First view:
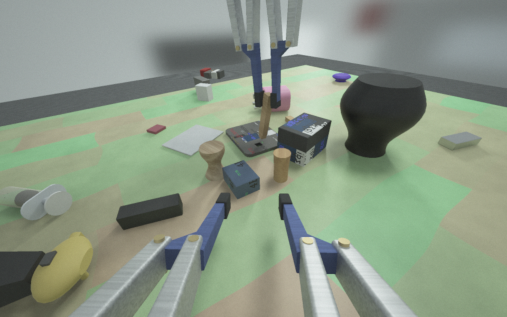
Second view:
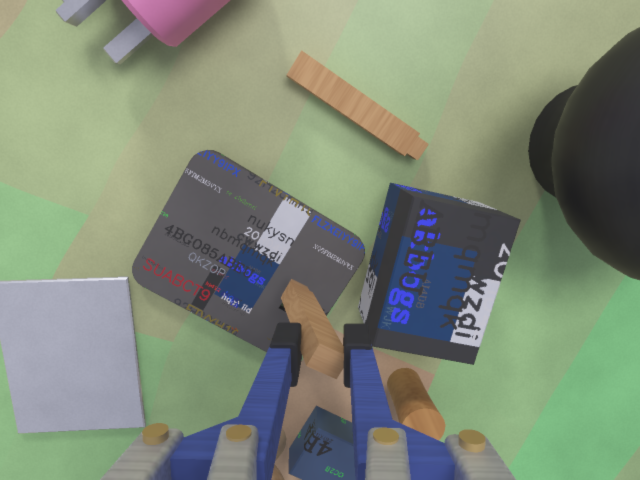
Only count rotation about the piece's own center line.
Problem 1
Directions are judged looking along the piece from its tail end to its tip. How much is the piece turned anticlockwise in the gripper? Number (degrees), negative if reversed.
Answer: -31.0

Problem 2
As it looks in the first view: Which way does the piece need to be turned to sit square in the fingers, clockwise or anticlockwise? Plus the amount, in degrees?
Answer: 31.0 degrees anticlockwise

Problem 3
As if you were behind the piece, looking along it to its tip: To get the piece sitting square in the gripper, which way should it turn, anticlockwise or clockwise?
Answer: anticlockwise
